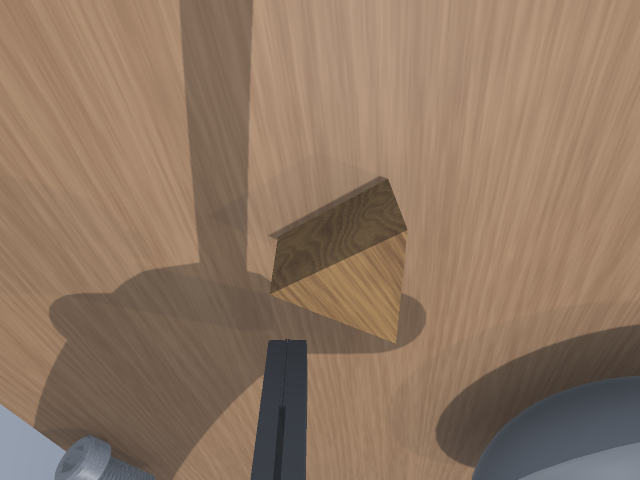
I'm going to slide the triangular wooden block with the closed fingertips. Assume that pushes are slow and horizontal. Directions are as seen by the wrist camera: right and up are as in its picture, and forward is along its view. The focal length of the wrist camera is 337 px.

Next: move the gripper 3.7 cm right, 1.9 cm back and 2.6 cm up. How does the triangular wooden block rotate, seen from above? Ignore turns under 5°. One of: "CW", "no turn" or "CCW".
CCW
